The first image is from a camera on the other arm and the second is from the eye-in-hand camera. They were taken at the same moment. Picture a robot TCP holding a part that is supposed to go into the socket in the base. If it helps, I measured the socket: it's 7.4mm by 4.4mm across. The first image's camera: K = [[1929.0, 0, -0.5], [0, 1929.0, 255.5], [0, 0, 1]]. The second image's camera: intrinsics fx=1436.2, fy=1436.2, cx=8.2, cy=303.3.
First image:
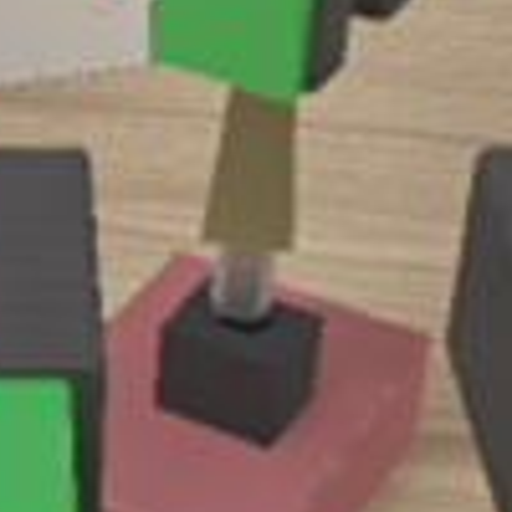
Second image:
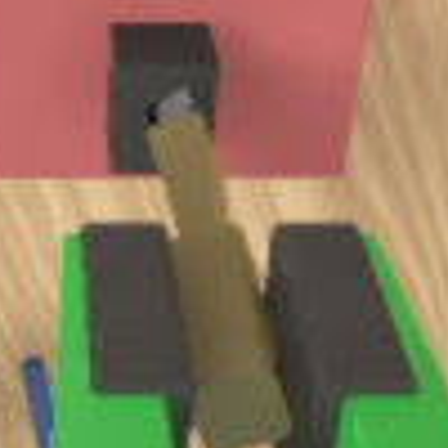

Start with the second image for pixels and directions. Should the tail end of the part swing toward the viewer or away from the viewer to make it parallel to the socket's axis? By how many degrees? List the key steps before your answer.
Tip at [177, 114]
50 mm back along its center line: [226, 352]
If it were straight, that would be at [226, 352]
The difference has a component of 0.0 px away from the viewer
At about 8.09 px/mm, that's 0.0 / 8.09 = 0.0 mm
Its tail end leans asin(0.0 / 50) = 0° that way
=> 0°
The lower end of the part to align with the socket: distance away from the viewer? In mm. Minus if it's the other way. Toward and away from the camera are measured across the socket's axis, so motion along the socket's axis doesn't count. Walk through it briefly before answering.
The second image: tip at [177, 114], socket at [164, 121]
The first image: tip at [239, 310], socket at [242, 320]
Let g be the gap along the axis, d the offset away from the second image's camera, and s the offset to the right in the second image
s ≈ 1.8 mm
In the second image it looks -0.6 mm out along the axis: 0.48 g + 0.88 d - 0.01 s = -0.6
In the first image it looks 1.2 mm out along the axis: 0.82 g - 0.08 d + 0.57 s = 1.2
Solving: g = 0.1 mm, d = -0.7 mm
=> 0.7
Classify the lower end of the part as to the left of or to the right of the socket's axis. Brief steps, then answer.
Tip at [177, 114], socket at [164, 121]
Gap along the axis ≈ 0.1 mm
Pushed straight in, it lands at [177, 113]
Its miss has a component of 14.4 px to the right
Scale that way ≈ 7.97 px/mm
Offset = 14.4 / 7.97 = 1.8 mm
=> right
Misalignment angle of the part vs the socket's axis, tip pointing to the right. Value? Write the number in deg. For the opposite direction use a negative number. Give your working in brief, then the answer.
Tip at [177, 114]
50 mm back along its center line: [226, 352]
If it were straight, that would be at [226, 352]
The difference has a component of 0.0 px to the right
At about 10.33 px/mm, that's 0.0 / 10.33 = 0.0 mm
Its tail end leans asin(0.0 / 50) = 0° that way
=> 0
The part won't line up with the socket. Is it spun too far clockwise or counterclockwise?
It's spun 21° too far counterclockwise.
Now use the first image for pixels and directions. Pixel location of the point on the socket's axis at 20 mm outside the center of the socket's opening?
[257, 178]
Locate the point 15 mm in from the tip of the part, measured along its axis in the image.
[251, 205]
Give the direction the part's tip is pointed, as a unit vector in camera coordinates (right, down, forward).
[-0.02, 0.83, 0.56]
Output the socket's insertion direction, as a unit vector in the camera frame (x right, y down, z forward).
[-0.02, 0.83, 0.56]
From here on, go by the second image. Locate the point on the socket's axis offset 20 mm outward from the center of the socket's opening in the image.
[179, 202]
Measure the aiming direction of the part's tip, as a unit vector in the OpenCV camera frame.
[0.00, -0.57, 0.82]
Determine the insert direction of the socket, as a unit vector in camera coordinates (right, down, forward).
[0.00, -0.57, 0.82]
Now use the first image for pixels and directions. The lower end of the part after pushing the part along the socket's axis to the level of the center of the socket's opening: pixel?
[239, 311]
